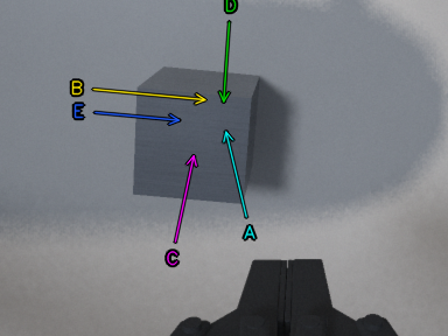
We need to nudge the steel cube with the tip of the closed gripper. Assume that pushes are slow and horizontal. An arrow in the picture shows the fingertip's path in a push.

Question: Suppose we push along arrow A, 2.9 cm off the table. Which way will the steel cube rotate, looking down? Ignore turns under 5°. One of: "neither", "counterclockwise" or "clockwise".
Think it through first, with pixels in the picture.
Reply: The push goes from (246, 217) to (226, 131).
In the picture, it goes mostly up.
The center of mass is at (200, 130).
The push's line passes right of the center of mass.
Pushing up, right of the center of mass, turns it counterclockwise.
Answer: counterclockwise
